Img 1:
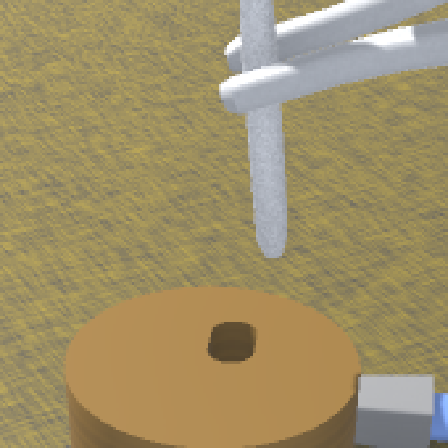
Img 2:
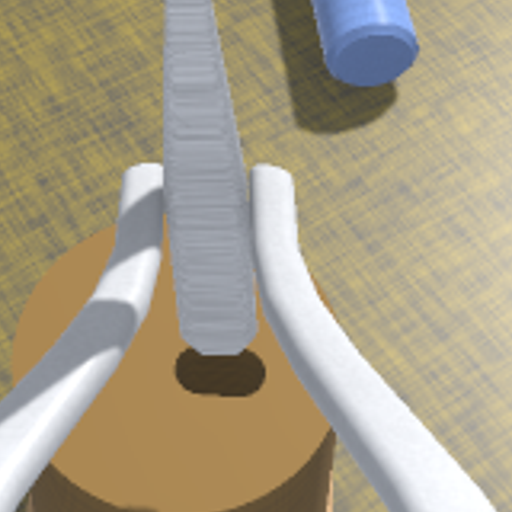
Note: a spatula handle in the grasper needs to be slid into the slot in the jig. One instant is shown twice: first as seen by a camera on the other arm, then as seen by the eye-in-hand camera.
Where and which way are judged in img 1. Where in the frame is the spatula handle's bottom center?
[273, 247]

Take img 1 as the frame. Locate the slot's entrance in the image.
[232, 341]

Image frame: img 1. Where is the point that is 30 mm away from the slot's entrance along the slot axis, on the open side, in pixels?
[233, 191]

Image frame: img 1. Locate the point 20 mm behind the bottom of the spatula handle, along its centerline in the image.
[266, 142]

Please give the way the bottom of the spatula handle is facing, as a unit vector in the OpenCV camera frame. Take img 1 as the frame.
[0.04, 0.70, 0.71]

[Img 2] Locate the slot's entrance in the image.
[219, 370]

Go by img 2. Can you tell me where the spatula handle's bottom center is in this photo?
[220, 346]

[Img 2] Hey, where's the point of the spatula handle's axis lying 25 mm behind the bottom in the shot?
[209, 236]

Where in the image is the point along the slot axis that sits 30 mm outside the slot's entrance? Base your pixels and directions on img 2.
[222, 266]

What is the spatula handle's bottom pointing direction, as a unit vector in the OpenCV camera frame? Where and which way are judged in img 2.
[0.08, 0.79, 0.60]

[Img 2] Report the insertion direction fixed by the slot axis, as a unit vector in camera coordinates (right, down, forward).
[0.02, 0.74, 0.68]

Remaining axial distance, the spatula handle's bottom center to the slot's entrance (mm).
19.8 mm

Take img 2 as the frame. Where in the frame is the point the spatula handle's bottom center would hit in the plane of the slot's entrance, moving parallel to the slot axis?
[218, 412]

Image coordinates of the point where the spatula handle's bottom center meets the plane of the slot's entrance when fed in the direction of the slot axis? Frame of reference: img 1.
[270, 343]

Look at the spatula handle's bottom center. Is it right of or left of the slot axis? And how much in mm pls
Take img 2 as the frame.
0.1 mm left

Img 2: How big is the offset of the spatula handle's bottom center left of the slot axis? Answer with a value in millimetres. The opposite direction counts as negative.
0.1

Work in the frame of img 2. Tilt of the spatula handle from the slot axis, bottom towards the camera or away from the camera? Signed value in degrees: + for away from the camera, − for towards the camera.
-5.0

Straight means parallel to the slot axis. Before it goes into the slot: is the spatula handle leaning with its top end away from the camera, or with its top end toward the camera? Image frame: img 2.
away

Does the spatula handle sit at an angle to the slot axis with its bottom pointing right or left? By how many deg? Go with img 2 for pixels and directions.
4.0° right

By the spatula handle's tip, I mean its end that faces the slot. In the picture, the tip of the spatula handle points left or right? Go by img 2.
right

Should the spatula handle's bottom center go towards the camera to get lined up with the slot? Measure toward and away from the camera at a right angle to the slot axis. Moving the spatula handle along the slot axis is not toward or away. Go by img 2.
No
